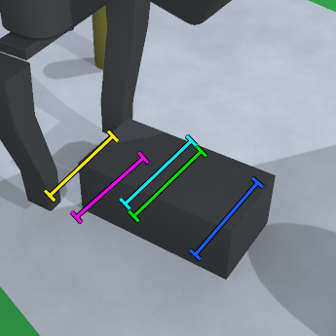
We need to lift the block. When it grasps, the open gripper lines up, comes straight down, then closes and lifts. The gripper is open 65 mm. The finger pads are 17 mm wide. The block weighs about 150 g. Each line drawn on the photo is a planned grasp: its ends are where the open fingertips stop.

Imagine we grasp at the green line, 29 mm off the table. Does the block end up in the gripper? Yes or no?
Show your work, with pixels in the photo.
Open fingertips: [133, 216] and [201, 151]
Way in: clear.
The fingers overlap it by 7 mm from their tips.
Width at the pads: 49 mm
Once gripped, the pads press on it head-on.
Weight: about 150 g
Center of mass: [173, 193], 0 mm horizontally from the middle of where it's gripped
The pads can hold that.
Answer: Yes
